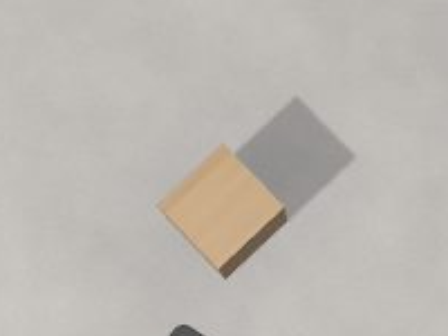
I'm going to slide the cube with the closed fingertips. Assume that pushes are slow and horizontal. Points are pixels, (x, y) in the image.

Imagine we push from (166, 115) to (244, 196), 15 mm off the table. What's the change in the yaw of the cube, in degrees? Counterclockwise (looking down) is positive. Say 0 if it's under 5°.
-37
